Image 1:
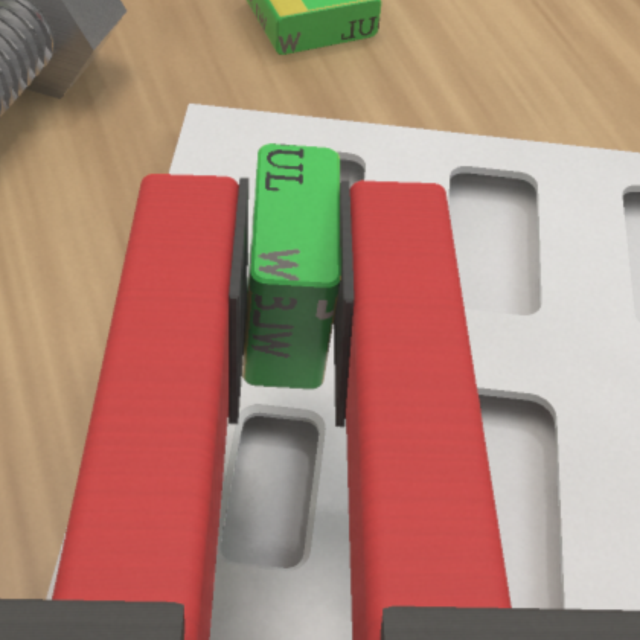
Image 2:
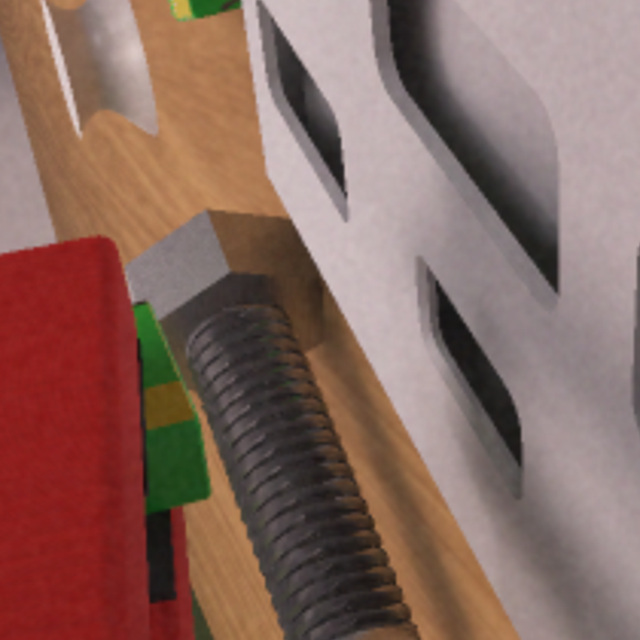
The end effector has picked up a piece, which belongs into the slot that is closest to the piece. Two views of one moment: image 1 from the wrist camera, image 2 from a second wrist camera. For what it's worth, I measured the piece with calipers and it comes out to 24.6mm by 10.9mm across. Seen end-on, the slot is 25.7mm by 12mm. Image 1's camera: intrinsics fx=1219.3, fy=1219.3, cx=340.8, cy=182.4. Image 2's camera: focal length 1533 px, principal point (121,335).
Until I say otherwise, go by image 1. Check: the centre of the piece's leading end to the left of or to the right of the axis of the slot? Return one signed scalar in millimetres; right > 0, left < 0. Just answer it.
0.8
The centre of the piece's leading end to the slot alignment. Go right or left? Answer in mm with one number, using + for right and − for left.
-0.8
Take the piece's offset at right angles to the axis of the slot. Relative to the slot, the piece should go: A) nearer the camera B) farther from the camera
A
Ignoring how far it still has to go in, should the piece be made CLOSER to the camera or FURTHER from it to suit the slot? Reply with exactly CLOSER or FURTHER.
CLOSER
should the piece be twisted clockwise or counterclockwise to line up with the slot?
clockwise
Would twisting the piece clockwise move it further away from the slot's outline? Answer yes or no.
No
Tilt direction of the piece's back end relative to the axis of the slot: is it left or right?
right
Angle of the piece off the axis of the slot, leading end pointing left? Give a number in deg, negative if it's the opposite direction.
3
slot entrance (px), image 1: (271,482)
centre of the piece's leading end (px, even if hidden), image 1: (285,316)
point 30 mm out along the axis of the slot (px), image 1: (277,357)
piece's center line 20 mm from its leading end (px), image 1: (297,215)
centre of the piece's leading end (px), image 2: (179,394)
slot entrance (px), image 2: (466,372)
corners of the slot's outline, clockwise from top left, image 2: (417,254), (517,410), (519,500), (423,341)
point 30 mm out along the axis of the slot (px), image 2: (180,454)
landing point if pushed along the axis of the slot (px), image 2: (434,321)
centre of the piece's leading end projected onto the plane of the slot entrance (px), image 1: (279,433)
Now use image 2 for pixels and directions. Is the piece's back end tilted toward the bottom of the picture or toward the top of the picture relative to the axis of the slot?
up
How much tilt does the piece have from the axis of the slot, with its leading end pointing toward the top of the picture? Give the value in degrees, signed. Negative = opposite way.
-2
